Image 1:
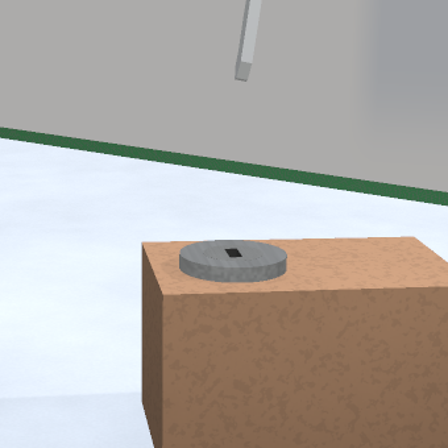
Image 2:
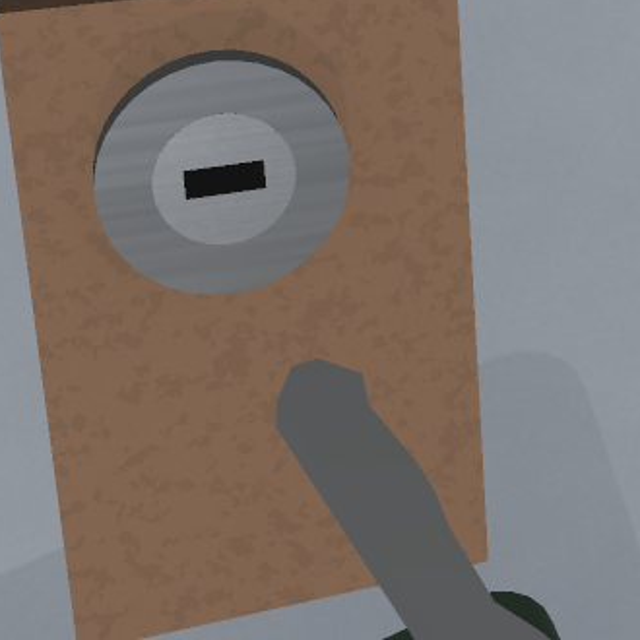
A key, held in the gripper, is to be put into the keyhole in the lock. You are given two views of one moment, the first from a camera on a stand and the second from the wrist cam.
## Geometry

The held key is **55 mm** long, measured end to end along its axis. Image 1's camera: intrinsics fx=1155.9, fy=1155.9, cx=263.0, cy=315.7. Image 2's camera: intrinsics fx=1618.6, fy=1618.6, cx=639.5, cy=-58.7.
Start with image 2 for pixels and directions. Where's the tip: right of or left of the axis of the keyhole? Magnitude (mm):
2.4 mm right
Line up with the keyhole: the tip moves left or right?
left
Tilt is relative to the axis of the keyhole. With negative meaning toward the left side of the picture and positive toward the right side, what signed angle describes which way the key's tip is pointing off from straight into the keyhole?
-14°
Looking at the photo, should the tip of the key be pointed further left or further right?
It should be pointed further right.
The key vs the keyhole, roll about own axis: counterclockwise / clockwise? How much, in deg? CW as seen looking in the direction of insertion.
2° clockwise
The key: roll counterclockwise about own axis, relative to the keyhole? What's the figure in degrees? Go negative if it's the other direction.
-2
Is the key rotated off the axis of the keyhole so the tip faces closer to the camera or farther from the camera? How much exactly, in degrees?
13° closer
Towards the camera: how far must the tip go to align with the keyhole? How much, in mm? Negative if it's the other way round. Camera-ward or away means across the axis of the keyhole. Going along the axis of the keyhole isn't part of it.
1.5
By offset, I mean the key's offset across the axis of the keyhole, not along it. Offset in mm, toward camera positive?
-1.5 mm
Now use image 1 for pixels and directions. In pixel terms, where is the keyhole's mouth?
(233, 253)
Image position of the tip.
(241, 79)
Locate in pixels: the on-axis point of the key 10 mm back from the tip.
(248, 30)
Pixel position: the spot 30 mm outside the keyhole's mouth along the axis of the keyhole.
(236, 109)
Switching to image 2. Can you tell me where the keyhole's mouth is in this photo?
(224, 179)
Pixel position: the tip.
(304, 375)
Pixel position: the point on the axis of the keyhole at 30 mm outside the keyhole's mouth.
(258, 330)
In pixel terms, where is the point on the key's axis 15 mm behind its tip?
(398, 508)
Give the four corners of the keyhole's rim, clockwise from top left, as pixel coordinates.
(182, 171), (263, 159), (266, 187), (185, 199)
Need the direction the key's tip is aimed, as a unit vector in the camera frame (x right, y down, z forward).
[-0.56, -0.37, 0.74]
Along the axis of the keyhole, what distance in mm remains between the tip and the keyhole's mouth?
35.6 mm
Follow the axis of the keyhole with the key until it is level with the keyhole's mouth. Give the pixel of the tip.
(254, 187)
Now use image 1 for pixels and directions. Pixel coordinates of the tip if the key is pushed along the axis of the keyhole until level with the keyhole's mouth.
(236, 249)
